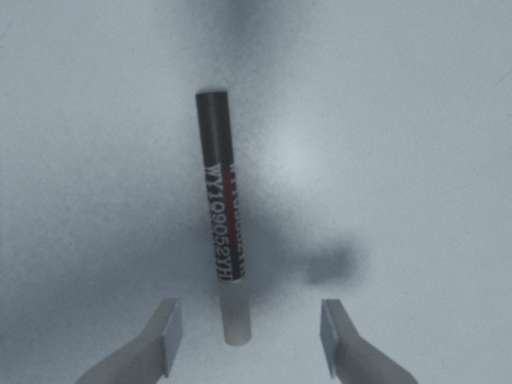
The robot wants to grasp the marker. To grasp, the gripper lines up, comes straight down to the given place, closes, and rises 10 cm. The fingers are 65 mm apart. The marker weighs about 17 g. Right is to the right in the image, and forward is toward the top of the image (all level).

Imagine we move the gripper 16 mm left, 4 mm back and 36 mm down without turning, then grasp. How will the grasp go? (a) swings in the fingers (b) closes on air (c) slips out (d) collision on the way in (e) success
e

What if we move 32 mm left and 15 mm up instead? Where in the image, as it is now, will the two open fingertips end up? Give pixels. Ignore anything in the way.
(100, 336) and (251, 337)

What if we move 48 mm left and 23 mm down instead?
(103, 290) and (223, 290)

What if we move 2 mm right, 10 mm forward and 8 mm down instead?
(189, 287) and (322, 288)

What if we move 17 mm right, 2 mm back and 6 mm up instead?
(216, 329) and (360, 330)

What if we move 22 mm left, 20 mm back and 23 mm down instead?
(153, 322) and (270, 323)
